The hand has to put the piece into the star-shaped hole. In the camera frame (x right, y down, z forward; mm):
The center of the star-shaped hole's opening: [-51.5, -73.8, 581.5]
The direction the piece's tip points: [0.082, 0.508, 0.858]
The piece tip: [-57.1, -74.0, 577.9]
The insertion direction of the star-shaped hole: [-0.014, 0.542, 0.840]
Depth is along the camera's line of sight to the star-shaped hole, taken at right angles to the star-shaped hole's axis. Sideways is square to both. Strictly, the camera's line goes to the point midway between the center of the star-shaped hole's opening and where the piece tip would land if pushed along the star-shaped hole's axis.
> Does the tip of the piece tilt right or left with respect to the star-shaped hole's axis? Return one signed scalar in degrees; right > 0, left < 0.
5.7
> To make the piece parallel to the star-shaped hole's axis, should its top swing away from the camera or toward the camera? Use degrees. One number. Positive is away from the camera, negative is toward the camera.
1.5
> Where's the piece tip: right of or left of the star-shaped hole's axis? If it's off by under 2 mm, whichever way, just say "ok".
left
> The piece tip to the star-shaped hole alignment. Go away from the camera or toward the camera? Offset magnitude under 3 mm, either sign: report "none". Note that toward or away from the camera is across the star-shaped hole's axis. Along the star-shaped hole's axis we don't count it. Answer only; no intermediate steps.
none
